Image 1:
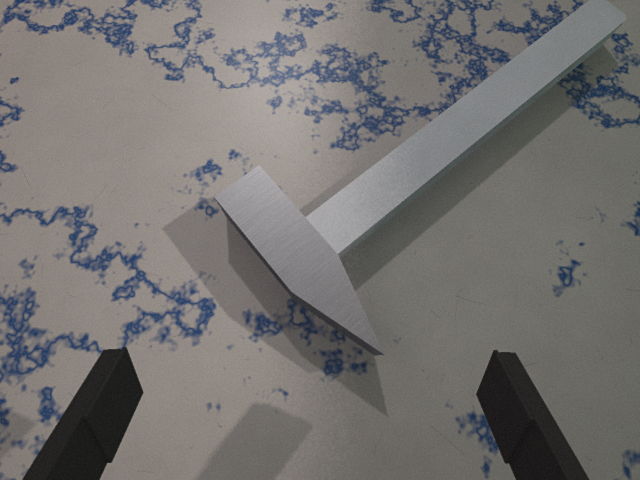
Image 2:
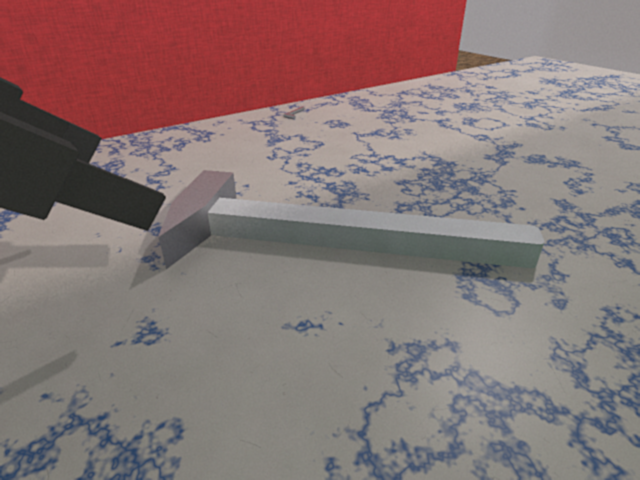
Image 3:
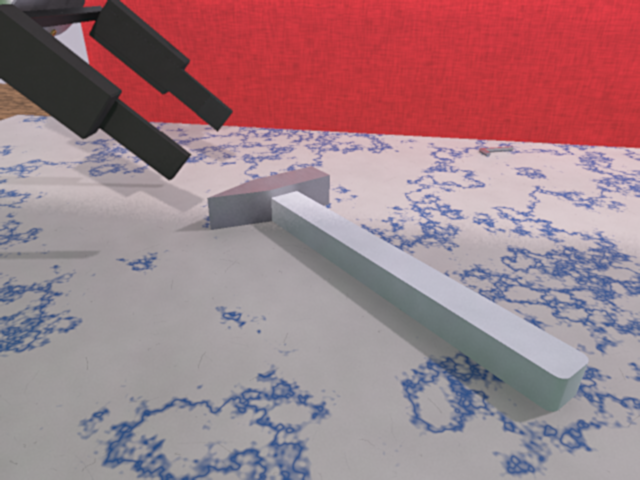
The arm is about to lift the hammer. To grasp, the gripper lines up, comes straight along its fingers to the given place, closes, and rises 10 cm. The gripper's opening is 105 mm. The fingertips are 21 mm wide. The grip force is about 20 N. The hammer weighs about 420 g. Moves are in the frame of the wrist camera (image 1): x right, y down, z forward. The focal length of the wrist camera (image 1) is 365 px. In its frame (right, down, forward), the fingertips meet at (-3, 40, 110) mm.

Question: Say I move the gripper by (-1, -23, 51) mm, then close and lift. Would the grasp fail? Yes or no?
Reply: No
